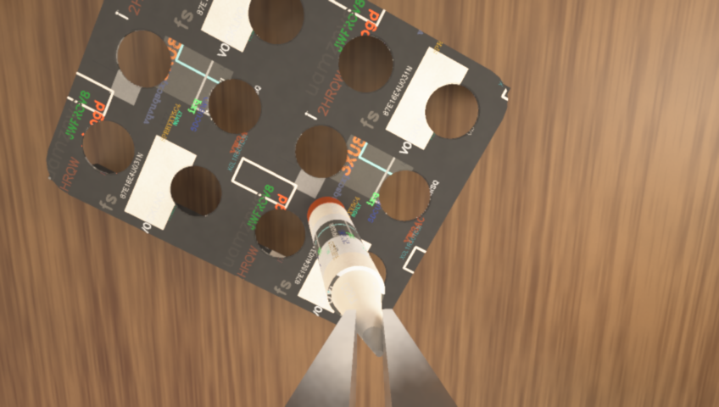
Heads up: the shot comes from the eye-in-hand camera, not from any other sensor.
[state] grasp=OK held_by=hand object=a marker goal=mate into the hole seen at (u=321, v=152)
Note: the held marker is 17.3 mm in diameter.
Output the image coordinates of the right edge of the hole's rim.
(347, 152)

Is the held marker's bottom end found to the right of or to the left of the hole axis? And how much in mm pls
Right, 2 mm

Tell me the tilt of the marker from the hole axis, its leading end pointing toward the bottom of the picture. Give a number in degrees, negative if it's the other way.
-5

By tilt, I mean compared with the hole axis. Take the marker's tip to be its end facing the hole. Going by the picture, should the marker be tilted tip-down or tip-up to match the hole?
tip-down

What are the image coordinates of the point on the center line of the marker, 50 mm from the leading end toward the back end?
(343, 258)

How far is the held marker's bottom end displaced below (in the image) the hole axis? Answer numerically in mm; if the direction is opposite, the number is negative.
+28

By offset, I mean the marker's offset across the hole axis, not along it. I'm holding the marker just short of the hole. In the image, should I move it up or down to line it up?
up

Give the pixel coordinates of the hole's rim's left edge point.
(294, 152)

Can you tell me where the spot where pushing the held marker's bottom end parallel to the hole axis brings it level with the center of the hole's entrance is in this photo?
(326, 213)

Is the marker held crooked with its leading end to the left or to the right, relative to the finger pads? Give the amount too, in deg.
Left, 11°

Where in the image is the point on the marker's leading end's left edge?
(309, 215)

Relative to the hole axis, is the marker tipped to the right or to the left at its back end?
Right

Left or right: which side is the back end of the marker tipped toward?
Right

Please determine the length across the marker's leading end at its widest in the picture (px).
34 px

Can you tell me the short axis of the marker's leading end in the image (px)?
32 px

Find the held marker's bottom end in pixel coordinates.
(326, 214)
